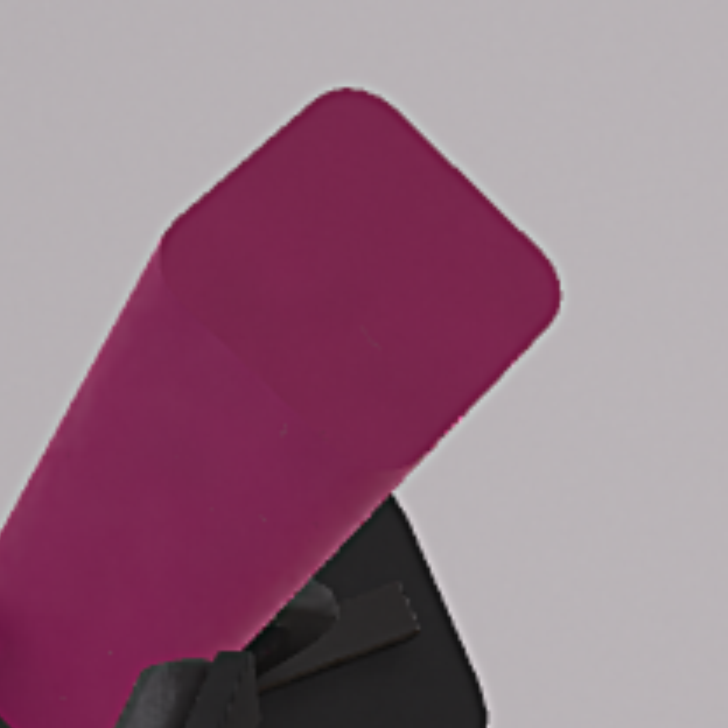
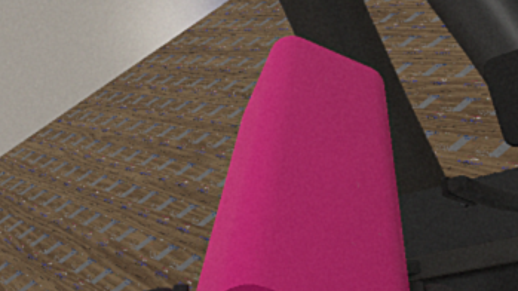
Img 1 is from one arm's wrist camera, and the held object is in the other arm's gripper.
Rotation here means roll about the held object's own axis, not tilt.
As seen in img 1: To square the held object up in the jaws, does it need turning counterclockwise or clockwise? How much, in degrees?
clockwise, 25.1 degrees
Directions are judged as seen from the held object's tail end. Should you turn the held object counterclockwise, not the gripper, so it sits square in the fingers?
yes
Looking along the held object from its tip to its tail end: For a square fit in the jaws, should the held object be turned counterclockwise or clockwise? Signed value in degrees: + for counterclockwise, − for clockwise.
-25.1
